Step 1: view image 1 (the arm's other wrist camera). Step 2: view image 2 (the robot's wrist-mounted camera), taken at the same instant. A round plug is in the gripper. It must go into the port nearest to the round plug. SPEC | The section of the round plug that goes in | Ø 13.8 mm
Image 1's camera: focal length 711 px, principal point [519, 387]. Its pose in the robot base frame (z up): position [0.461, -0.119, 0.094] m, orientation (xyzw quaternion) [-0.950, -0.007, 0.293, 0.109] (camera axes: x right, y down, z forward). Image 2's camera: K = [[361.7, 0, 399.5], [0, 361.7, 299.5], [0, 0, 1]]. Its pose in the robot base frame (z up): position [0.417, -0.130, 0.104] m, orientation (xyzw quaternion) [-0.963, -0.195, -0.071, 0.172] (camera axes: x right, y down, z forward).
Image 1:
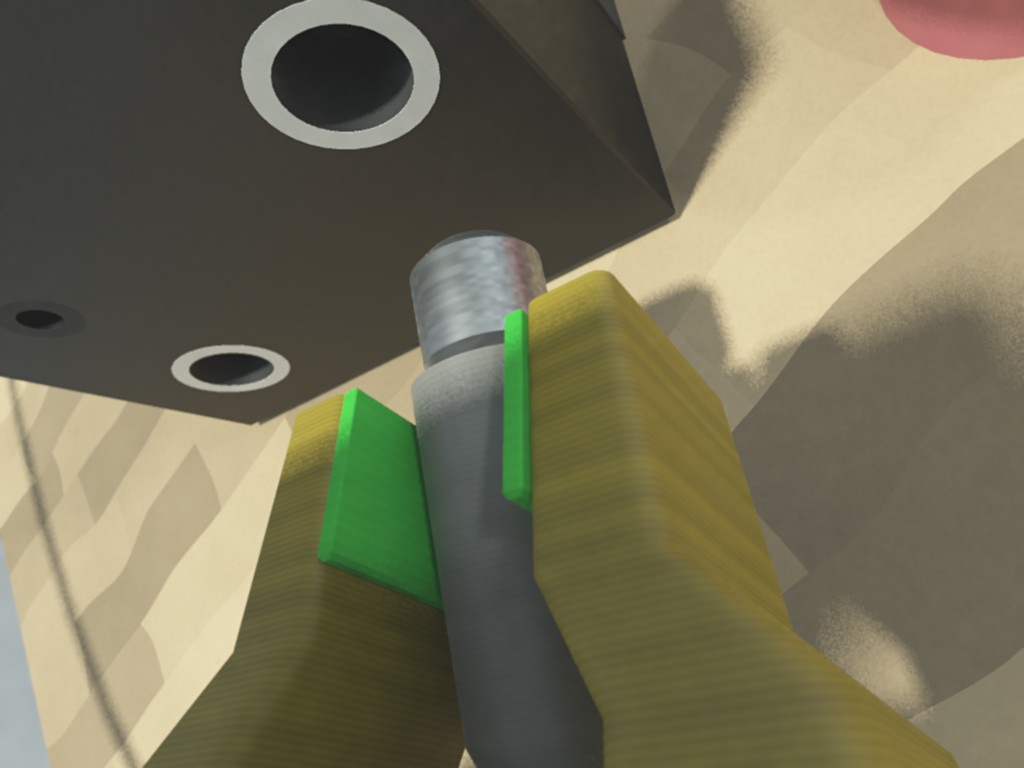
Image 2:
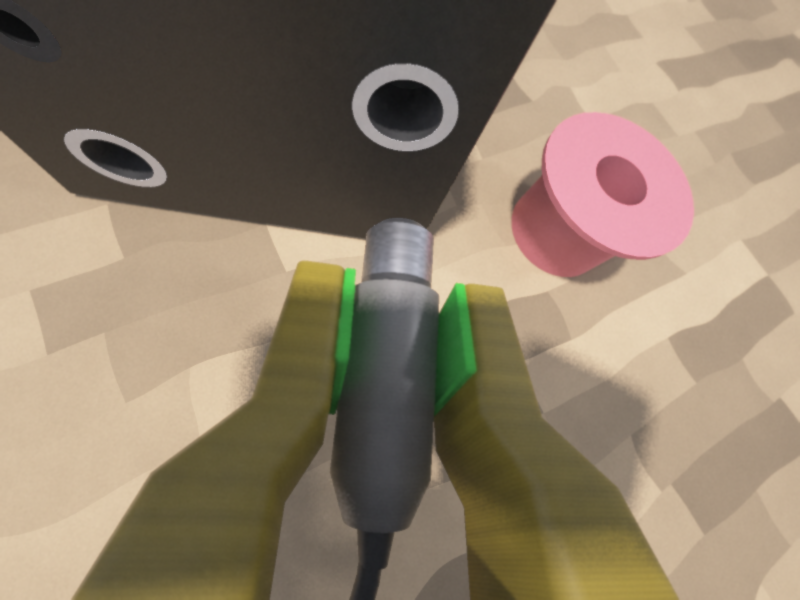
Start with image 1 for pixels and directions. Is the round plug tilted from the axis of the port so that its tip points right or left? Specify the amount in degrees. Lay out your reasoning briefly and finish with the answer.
Tip at [472, 255]
30 mm back along its center line: [528, 539]
If it were straight, that would be at [522, 538]
The difference has a component of 6.3 px right
At about 10.99 px/mm, that's 6.3 / 10.99 = 0.6 mm
Its back end leans asin(0.6 / 30) = 1° that way, so its tip points left
Answer: 1° left
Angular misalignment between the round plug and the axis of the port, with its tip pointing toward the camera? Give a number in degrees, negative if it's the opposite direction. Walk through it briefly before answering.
If it were straight, the round plug would be seen about 58° from end-on
It's seen about 60° from end-on
Its back end leans 60 - 58 = 2° away from the camera, so its tip points toward the camera
Answer: 2
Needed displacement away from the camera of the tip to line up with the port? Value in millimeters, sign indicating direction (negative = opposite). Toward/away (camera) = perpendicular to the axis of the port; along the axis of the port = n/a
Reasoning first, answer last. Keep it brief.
Image 1: tip at [472, 255], port at [344, 82]
Image 2: tip at [400, 229], port at [405, 113]
Let g be the gap along the axis, d the offset away from image 1's camera, and s the offset to the right in image 1
s ≈ 10.4 mm
In image 1 it looks 17.1 mm out along the axis: 0.7 g + 0.71 d - 0.07 s = 17.1
In image 2 it looks 0.9 mm across the axis (right is positive): -0.72 d + 0.69 s = 0.9
Solving: g = 16.6 mm, d = 8.7 mm
Answer: -8.7
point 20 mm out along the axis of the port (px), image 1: [363, 250]
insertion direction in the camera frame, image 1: [-0.18, -0.92, 0.36]
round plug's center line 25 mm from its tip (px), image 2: [390, 351]
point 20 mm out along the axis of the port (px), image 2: [398, 207]
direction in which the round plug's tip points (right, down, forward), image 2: [0.08, -0.96, 0.28]
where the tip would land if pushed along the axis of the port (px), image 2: [405, 163]
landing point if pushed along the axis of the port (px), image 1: [450, 132]
